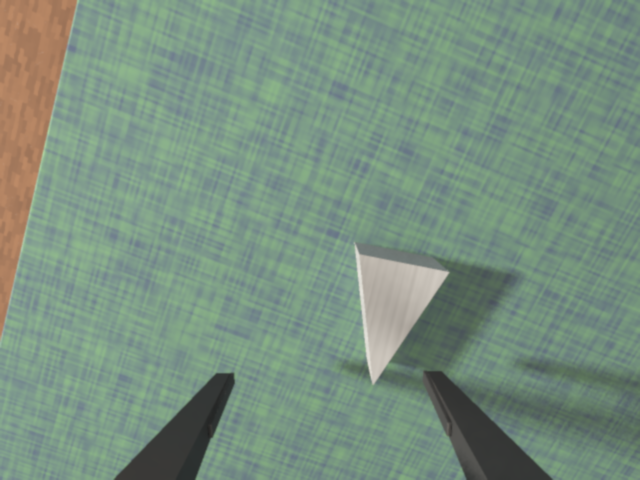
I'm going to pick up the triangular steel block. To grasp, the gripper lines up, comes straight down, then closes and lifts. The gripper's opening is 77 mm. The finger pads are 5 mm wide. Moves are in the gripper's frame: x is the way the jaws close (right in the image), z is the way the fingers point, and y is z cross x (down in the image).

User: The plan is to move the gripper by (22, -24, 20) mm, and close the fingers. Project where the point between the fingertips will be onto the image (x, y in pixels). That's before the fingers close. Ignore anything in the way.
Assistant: (376, 302)

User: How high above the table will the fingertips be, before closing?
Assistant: 9 mm

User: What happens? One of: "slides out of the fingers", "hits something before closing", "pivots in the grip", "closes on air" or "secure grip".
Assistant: secure grip

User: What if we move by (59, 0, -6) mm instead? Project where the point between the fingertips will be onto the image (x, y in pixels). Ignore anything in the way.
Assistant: (480, 383)

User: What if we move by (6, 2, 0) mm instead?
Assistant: (341, 380)

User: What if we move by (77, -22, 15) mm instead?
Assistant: (506, 309)
